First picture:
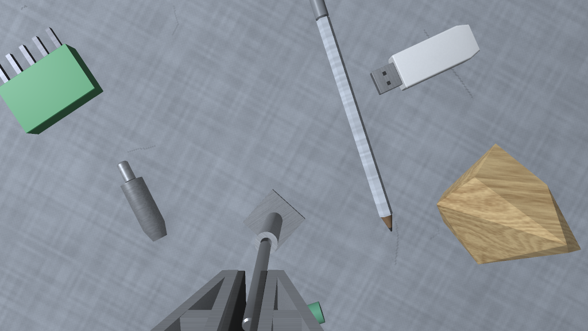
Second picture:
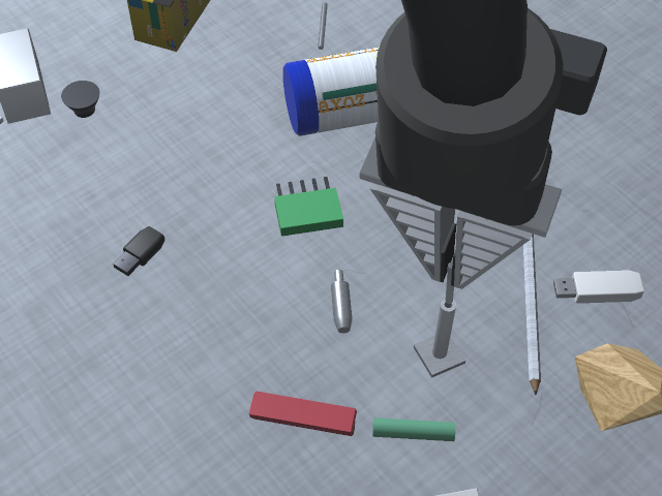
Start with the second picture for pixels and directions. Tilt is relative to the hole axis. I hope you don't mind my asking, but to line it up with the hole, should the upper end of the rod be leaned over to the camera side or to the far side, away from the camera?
Far side
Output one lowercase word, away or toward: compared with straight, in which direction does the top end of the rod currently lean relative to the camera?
toward
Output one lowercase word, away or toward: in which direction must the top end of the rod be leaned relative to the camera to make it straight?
away
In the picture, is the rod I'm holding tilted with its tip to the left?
No
